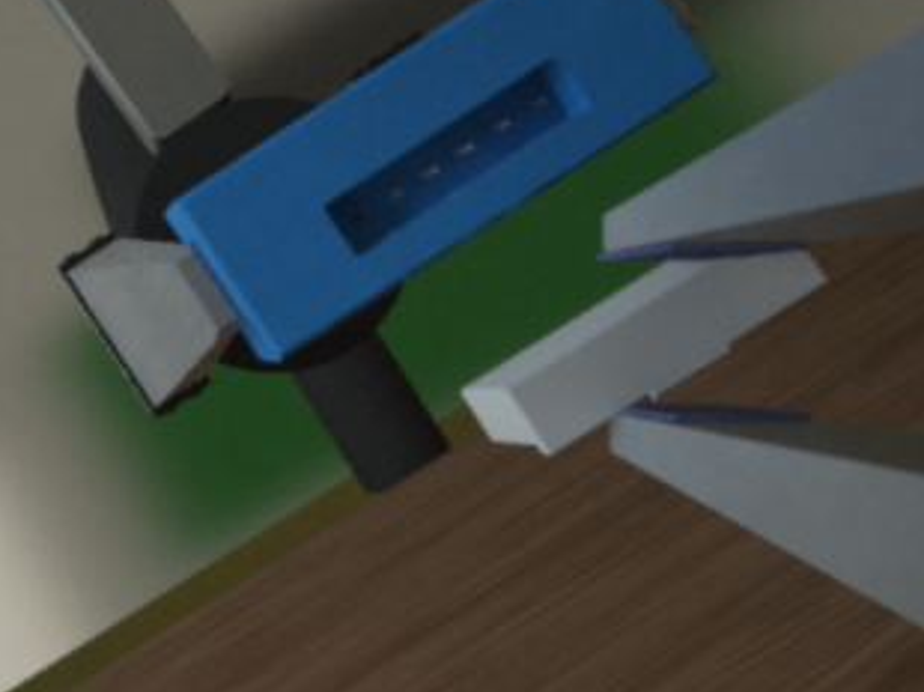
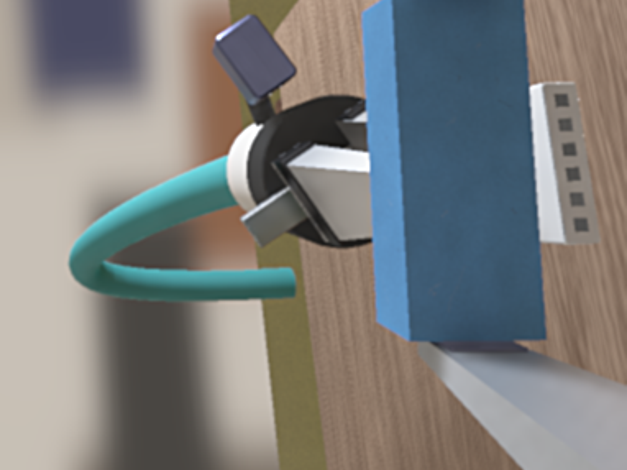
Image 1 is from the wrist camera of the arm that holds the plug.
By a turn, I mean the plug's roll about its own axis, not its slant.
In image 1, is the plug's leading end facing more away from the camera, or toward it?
away
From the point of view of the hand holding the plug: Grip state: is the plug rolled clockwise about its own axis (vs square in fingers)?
no
